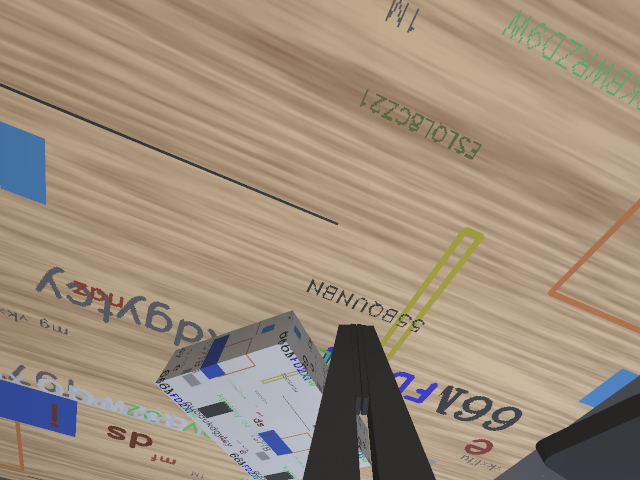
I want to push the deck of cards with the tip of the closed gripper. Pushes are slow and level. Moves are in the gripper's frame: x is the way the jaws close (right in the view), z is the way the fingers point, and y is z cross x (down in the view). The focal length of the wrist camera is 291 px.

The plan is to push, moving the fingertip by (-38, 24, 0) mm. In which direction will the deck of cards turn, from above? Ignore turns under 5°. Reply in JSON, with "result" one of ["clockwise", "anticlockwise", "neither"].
{"result": "anticlockwise"}

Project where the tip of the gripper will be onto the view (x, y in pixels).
(267, 368)

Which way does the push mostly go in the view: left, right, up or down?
left

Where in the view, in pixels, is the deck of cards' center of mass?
(274, 408)
